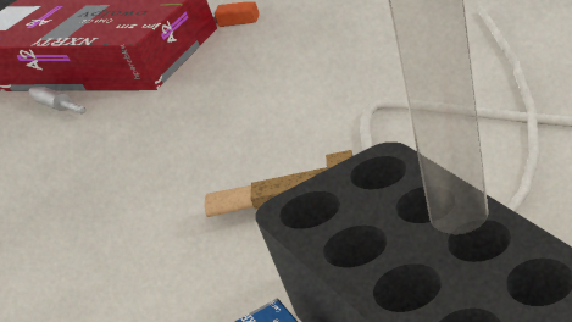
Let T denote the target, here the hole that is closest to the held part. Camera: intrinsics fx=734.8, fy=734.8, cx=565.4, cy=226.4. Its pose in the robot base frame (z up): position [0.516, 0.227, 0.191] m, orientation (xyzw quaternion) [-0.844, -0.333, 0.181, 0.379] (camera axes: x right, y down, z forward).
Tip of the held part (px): x=459, y=216
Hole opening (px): x=479, y=240
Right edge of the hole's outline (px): x=510, y=234
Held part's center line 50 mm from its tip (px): x=435, y=62
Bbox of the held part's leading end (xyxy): [433, 199, 485, 234]
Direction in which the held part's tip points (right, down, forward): [0.02, 0.74, 0.67]
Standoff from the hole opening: 12.9 mm
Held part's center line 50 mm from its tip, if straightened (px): x=429, y=59
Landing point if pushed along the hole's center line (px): x=465, y=249

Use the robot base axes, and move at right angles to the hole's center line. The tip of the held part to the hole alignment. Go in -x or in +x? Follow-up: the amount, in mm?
-x, 0.3 mm

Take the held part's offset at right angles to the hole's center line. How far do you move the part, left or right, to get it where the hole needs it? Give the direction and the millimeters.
4.4 mm right

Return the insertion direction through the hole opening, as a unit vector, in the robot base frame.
[0.00, 0.00, -1.00]

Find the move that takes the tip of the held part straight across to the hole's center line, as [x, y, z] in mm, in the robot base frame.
[-0.3, 5.5, 0.0]

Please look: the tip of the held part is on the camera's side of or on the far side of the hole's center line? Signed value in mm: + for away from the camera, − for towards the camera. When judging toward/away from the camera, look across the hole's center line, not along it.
-3.3

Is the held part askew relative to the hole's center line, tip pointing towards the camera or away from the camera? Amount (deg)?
Away, 2 degrees

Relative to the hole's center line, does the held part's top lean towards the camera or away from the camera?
Towards

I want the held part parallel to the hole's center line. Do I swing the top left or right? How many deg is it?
Left, 2 degrees

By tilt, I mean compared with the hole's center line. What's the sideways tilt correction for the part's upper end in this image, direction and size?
Left, 2°

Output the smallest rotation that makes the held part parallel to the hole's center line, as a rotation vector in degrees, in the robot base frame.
[0, -3, 0]
